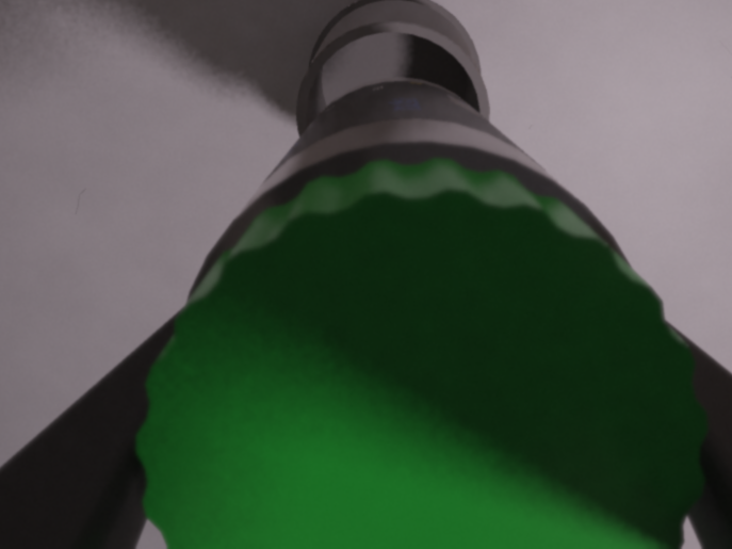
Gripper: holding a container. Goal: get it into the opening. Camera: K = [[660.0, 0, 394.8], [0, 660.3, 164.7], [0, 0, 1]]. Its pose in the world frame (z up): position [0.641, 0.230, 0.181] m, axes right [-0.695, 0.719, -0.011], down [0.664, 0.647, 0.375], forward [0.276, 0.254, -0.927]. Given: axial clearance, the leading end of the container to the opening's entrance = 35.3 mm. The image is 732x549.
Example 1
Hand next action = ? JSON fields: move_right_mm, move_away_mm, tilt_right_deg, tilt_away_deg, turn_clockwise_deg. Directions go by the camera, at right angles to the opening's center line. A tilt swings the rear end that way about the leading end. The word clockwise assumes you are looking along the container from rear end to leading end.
{"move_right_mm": -1.8, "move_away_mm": -3.1, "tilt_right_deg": -1, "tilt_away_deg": 11, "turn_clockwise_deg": 0}
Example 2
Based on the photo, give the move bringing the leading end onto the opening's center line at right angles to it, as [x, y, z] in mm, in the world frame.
[-1.0, -3.4, 0.0]
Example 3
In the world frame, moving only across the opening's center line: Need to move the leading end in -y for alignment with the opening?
Yes
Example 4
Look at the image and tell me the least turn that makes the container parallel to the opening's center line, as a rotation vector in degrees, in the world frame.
[-6, 9, 0]
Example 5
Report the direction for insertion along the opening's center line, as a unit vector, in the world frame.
[0.00, 0.00, -1.00]
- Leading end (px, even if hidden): [398, 178]
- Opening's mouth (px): [392, 119]
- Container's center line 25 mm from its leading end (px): [400, 206]
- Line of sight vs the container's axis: 12.6 deg
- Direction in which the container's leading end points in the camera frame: [-0.02, -0.20, 0.98]
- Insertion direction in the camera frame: [0.01, -0.38, 0.93]
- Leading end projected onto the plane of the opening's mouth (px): [398, 129]
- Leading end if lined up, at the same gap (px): [390, 166]
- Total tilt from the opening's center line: 10.7 deg
